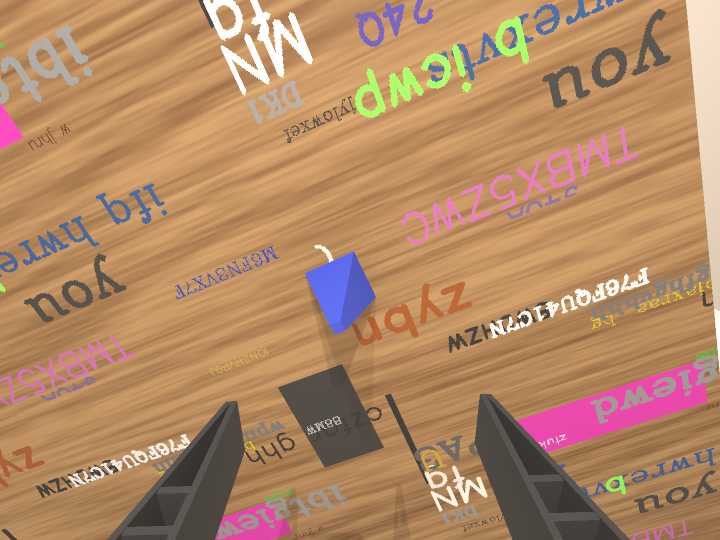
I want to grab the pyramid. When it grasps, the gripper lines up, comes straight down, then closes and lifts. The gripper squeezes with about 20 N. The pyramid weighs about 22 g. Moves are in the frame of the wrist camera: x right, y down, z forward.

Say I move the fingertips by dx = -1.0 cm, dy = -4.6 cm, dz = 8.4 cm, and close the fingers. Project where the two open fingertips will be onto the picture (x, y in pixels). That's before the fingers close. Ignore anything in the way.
(275, 265) and (406, 262)

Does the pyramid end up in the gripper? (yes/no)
no

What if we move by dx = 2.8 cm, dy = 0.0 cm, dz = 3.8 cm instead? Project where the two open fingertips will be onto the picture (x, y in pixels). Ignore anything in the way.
(345, 384) and (518, 379)

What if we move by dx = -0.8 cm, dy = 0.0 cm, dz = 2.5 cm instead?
(241, 396) and (432, 391)

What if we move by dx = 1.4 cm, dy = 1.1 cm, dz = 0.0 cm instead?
(289, 463) and (525, 456)

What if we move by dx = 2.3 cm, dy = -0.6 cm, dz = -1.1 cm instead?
(316, 423) and (580, 415)

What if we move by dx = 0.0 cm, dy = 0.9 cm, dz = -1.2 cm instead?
(225, 481) and (492, 472)

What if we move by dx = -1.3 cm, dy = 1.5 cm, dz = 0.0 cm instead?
(194, 479) and (430, 472)

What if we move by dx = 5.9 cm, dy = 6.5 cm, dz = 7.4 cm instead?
(413, 496) and (551, 491)
